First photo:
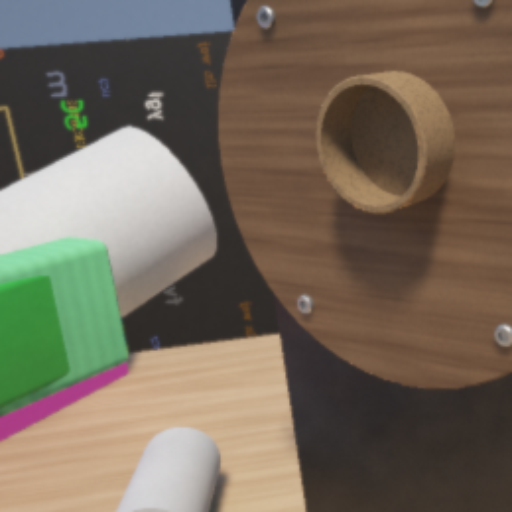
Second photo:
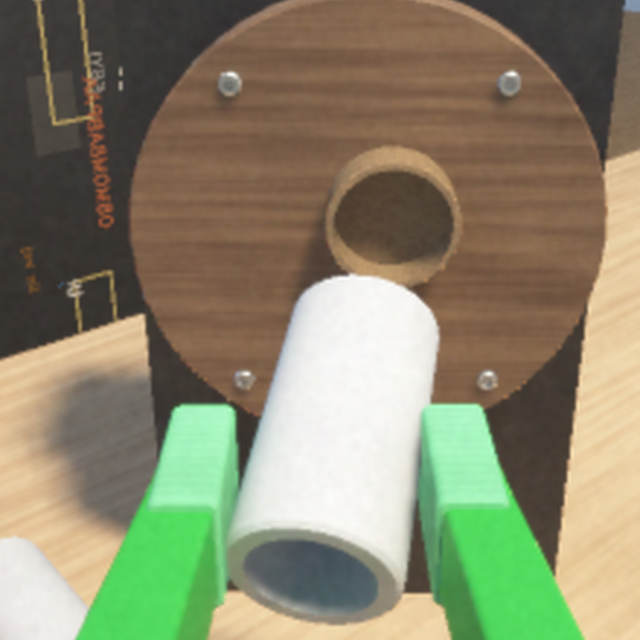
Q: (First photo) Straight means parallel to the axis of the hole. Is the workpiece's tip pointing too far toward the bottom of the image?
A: No

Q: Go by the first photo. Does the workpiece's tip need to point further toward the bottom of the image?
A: Yes

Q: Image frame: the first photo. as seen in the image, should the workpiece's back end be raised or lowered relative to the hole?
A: it should be raised.

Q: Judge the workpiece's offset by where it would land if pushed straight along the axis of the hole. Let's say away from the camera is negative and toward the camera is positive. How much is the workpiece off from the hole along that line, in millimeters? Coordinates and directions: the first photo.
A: -6.8 mm

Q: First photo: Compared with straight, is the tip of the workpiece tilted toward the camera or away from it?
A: The tip is tilted 13° toward the camera.

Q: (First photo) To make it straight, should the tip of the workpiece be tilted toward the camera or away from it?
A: The tip should be tilted 13° away from the camera.
